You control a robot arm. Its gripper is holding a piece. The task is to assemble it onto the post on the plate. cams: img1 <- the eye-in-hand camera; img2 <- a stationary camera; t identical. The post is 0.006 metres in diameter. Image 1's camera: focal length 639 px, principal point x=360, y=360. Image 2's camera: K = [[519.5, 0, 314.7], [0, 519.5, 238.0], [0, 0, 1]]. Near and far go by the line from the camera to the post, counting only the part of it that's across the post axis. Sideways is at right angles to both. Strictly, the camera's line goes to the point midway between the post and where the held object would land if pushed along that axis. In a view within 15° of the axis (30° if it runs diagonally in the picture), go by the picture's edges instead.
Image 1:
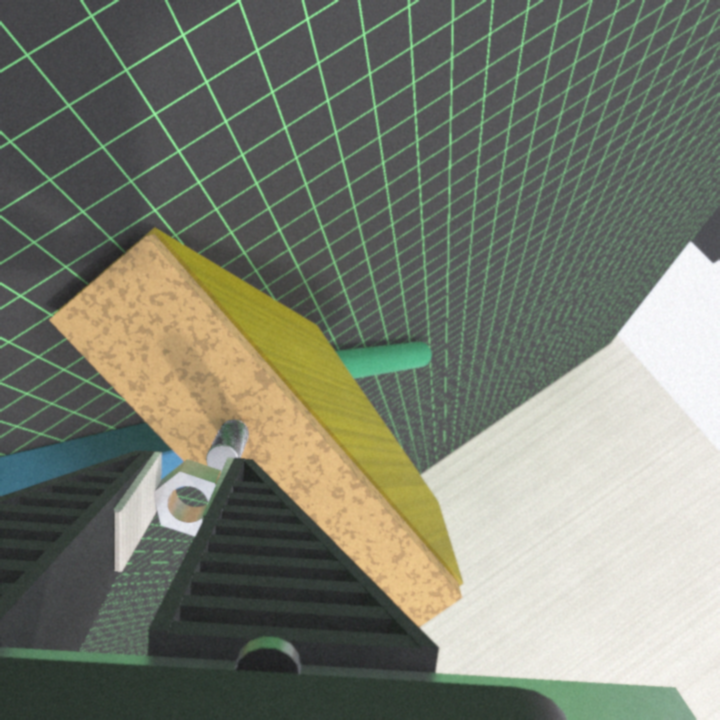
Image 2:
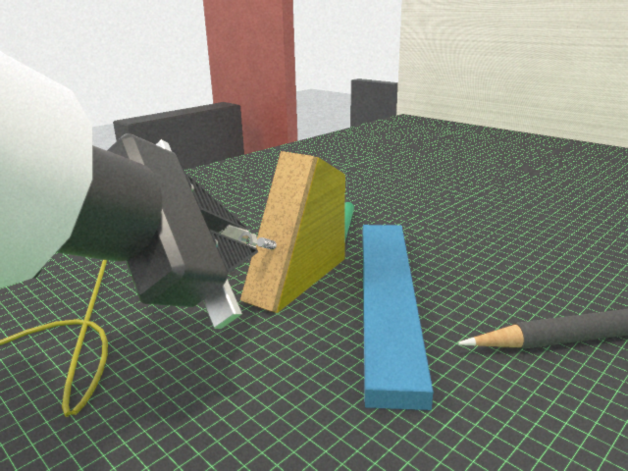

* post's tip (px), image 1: x=222, y=460
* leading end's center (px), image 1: x=195, y=489
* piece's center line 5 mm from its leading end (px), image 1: x=188, y=504
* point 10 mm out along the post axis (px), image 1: x=211, y=485
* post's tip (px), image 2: x=260, y=242
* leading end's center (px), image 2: x=250, y=241
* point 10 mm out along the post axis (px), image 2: x=251, y=239
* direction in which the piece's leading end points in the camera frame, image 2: [0.47, 0.16, 0.87]
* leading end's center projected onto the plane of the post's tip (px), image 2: x=261, y=244
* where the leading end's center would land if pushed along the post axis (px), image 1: x=210, y=459
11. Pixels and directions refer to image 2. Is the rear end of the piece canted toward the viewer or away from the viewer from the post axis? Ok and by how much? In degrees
0°
